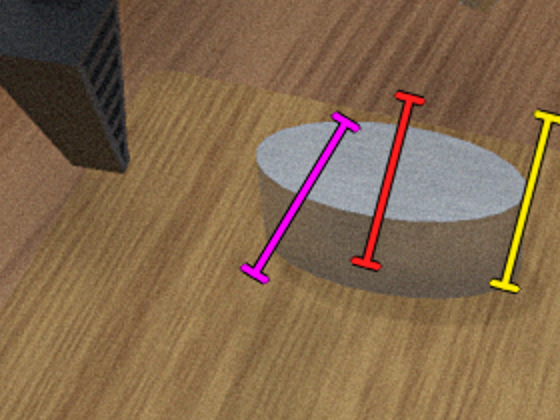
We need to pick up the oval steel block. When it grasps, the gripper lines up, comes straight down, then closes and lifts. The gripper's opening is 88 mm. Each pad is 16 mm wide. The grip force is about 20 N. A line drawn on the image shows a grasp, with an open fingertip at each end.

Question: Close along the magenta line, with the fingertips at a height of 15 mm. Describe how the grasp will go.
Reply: It slips out of the fingers as they lift.
